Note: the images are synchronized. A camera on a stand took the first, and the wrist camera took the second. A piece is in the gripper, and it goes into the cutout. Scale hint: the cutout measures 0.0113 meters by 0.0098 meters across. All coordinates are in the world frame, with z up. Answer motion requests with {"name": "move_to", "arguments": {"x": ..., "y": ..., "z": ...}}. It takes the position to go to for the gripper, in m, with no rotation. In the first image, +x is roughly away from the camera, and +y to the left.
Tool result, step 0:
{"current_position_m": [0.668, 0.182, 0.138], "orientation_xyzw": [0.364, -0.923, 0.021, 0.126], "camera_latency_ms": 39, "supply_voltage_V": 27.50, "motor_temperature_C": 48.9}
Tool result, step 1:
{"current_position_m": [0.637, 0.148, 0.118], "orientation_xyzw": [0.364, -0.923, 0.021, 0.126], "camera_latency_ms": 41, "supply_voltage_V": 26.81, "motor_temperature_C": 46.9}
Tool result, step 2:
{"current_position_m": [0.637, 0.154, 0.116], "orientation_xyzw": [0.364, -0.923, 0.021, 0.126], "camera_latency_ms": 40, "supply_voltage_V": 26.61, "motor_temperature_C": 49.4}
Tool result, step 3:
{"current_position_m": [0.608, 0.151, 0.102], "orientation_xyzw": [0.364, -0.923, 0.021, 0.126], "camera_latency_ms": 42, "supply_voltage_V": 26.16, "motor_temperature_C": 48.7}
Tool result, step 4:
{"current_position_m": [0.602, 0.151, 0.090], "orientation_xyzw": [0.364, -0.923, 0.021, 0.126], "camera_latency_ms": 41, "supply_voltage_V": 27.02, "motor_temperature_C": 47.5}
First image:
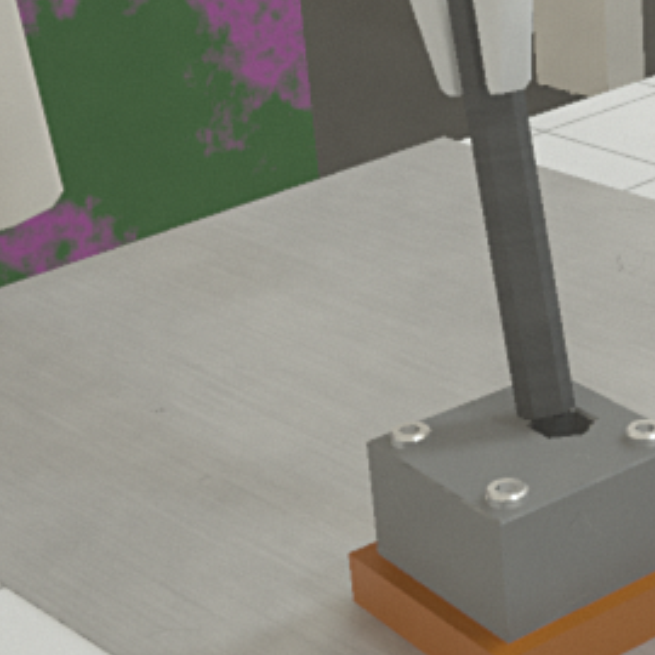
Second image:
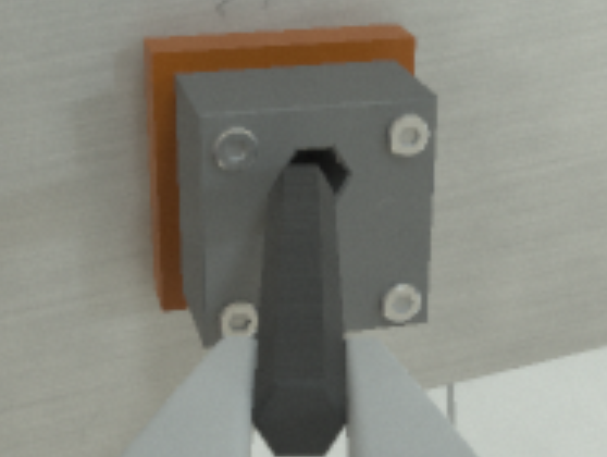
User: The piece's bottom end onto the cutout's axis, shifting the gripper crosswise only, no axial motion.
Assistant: {"name": "move_to", "arguments": {"x": 0.601, "y": 0.148, "z": 0.090}}
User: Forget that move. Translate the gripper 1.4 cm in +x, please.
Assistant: {"name": "move_to", "arguments": {"x": 0.616, "y": 0.151, "z": 0.090}}
